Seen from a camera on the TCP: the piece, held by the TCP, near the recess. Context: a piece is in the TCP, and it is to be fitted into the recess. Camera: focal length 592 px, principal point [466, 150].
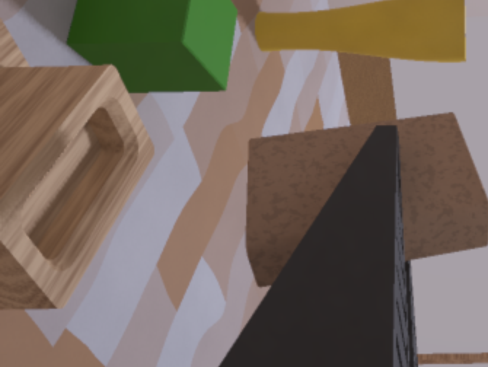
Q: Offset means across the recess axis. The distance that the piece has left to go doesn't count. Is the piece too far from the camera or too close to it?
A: Too far from the camera, by 1.4 mm.

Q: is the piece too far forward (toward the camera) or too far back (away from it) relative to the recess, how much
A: too far back, 1.4 mm

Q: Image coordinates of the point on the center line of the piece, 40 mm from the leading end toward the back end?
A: [455, 177]

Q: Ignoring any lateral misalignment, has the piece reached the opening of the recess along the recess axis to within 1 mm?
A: No

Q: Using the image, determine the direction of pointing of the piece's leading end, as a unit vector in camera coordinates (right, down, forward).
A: [-0.97, 0.14, -0.20]

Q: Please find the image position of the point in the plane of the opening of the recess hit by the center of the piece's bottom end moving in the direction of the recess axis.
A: [92, 211]

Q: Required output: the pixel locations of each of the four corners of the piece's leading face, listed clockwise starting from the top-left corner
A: [248, 134], [260, 177], [259, 293], [244, 249]

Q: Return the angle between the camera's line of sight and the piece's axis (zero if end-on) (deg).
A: 82°

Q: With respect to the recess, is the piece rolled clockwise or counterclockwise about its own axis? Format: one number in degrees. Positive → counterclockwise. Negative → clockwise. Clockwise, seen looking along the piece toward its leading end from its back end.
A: 0

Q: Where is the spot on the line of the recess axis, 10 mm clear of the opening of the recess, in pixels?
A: [140, 177]

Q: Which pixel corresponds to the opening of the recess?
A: [88, 178]

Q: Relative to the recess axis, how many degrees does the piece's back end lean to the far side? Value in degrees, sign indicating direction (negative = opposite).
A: 12

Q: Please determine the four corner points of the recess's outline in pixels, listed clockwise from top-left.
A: [111, 101], [136, 148], [62, 266], [25, 217]

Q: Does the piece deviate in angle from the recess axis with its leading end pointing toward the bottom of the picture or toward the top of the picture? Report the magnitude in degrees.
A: Down, 8°

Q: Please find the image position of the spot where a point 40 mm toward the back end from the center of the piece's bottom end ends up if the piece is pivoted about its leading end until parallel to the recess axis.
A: [460, 204]

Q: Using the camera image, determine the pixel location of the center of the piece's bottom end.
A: [253, 208]
